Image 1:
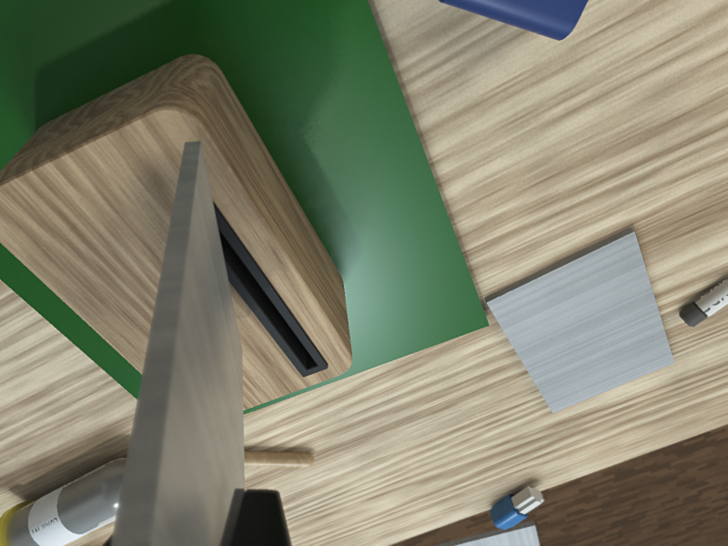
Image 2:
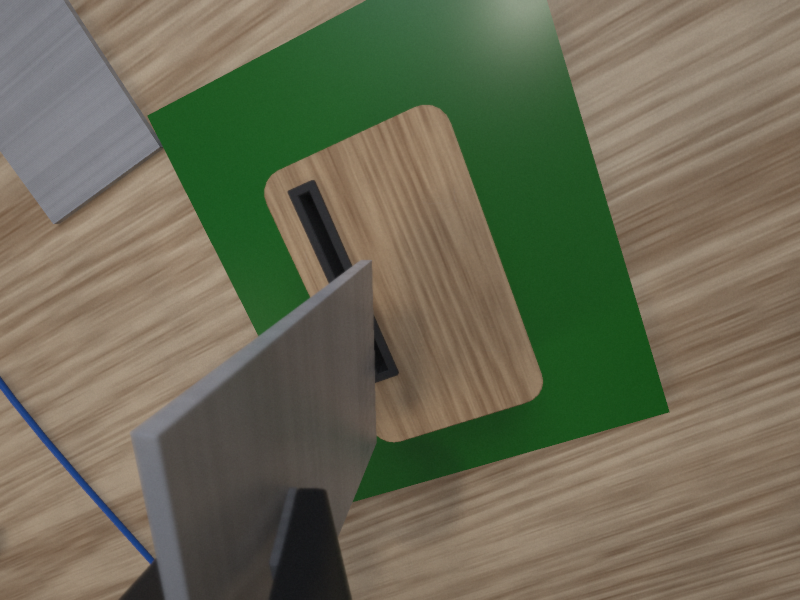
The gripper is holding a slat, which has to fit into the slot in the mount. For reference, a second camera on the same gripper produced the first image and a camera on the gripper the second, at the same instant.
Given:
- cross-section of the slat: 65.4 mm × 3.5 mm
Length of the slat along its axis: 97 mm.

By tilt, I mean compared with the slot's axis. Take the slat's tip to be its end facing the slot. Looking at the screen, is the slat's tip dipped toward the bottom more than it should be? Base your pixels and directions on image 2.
No
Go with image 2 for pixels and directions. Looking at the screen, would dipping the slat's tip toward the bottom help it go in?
Yes
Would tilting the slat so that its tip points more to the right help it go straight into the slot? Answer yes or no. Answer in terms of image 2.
no
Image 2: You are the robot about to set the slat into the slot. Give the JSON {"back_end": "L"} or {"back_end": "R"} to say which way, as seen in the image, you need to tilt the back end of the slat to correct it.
{"back_end": "R"}
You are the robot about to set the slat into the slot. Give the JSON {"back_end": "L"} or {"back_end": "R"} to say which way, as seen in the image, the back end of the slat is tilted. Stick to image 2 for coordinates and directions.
{"back_end": "L"}
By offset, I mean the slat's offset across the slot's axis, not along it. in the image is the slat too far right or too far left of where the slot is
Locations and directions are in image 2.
too far right
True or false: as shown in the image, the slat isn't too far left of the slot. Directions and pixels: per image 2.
True
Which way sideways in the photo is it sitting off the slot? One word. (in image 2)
right
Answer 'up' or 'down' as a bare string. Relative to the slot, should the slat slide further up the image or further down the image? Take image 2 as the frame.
up
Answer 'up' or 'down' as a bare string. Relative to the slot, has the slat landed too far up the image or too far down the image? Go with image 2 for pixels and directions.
down
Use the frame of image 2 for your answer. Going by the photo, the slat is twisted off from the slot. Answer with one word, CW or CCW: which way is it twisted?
CW
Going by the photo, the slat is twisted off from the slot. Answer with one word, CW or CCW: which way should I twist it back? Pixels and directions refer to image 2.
CCW
